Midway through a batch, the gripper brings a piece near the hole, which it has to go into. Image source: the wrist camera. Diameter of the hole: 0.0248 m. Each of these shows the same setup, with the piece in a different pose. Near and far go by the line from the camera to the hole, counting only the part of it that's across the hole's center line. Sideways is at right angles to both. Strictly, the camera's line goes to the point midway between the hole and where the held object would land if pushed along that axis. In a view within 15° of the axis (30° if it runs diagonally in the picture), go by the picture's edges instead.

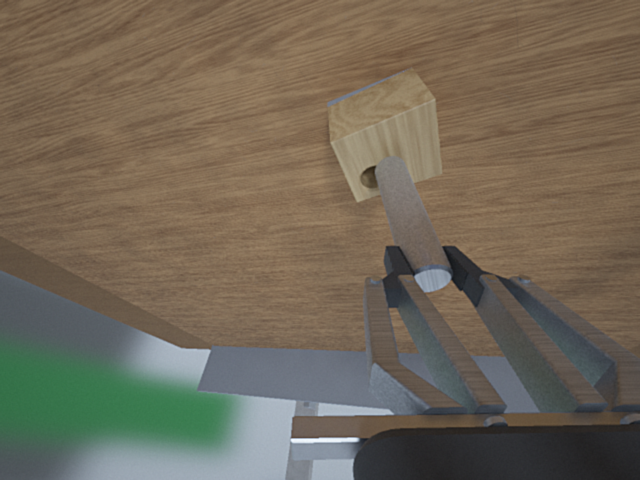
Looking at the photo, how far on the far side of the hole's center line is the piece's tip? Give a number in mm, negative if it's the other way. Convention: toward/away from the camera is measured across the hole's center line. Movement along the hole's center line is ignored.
-12.9

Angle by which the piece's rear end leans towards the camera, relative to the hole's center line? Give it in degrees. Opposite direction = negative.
3
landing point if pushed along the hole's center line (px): [387, 161]
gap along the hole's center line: 10.5 mm

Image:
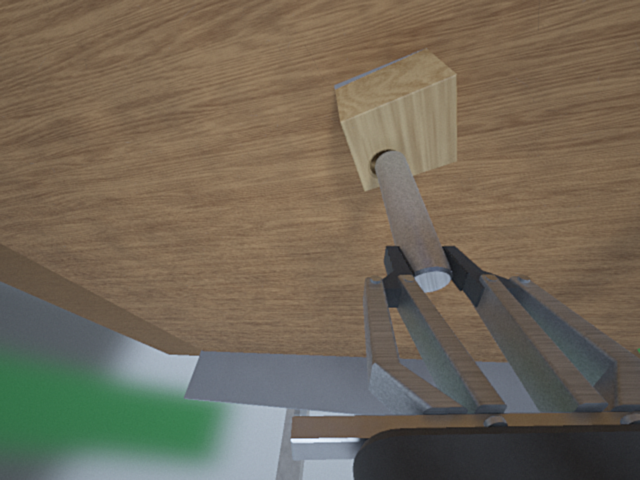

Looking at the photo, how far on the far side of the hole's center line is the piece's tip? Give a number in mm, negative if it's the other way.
-3.7

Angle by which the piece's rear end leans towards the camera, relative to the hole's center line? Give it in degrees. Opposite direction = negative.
-1
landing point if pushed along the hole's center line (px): [388, 159]
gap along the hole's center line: 6.1 mm

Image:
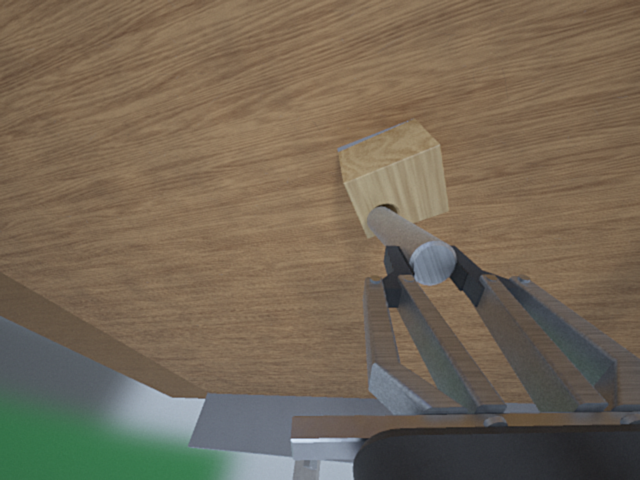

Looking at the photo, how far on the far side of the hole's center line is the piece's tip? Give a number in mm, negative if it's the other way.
-3.0

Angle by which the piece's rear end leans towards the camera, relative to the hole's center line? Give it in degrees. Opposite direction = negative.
22
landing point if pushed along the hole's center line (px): [378, 215]
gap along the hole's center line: 6.4 mm

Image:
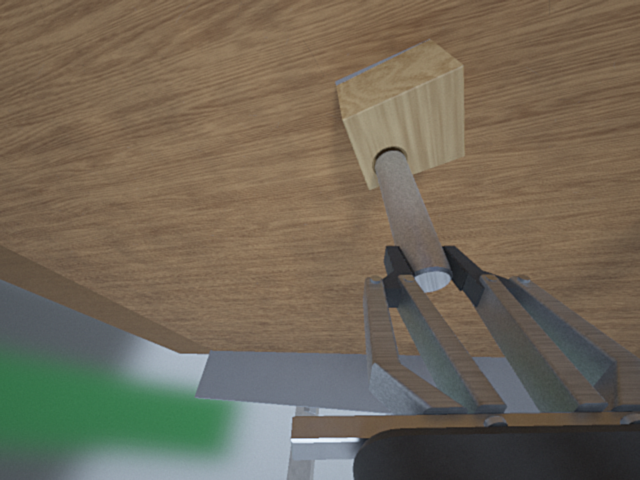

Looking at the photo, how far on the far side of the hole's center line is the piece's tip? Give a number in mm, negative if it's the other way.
0.0

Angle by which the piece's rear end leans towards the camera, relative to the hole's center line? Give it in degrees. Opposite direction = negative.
0
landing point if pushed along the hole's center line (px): [389, 162]
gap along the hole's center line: 1.5 mm

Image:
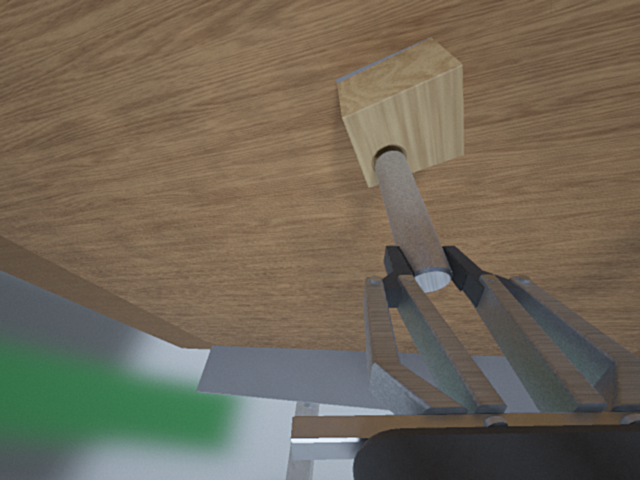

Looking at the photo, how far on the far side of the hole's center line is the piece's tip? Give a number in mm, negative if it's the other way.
0.0

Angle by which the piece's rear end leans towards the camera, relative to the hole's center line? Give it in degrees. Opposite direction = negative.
0
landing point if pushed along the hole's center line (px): [389, 160]
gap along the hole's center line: 4.2 mm

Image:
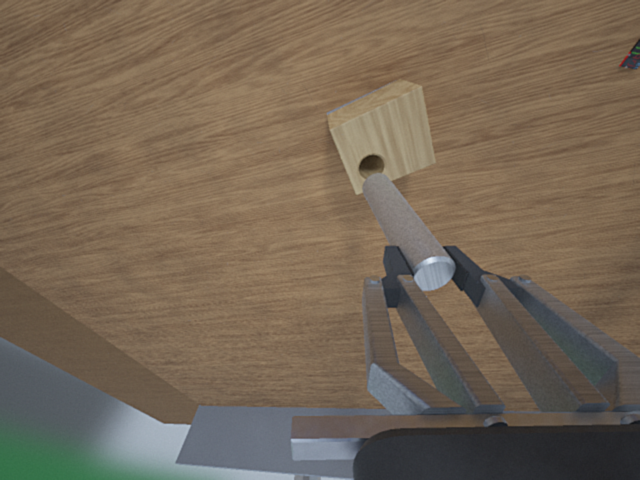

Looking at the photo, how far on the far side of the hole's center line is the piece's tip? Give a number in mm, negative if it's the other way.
2.9

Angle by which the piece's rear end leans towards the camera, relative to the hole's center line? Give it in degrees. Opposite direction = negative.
-3
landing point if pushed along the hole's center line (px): [369, 172]
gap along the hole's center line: 30.8 mm

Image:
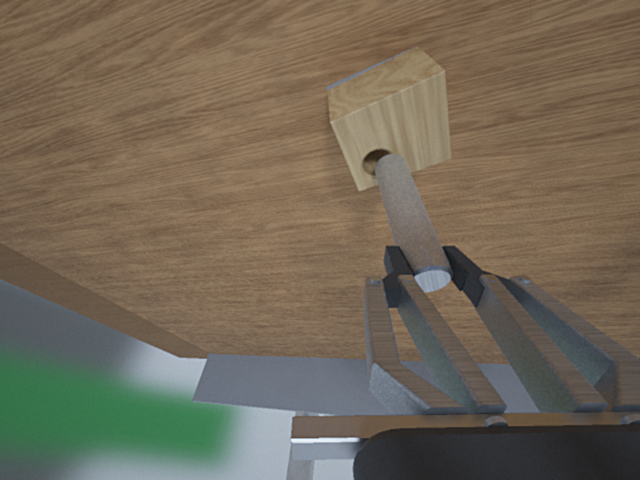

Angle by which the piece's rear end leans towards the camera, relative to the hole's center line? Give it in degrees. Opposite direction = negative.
0
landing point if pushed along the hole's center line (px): [388, 163]
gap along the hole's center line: 5.5 mm

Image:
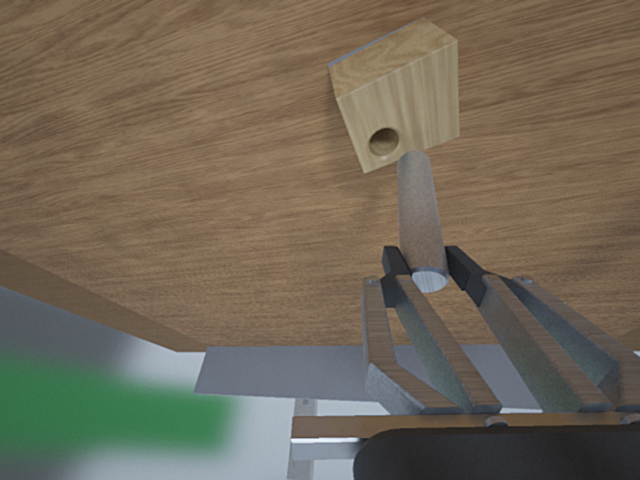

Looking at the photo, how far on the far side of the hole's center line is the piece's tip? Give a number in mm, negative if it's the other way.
19.8
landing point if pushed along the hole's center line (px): [408, 153]
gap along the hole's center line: 13.9 mm
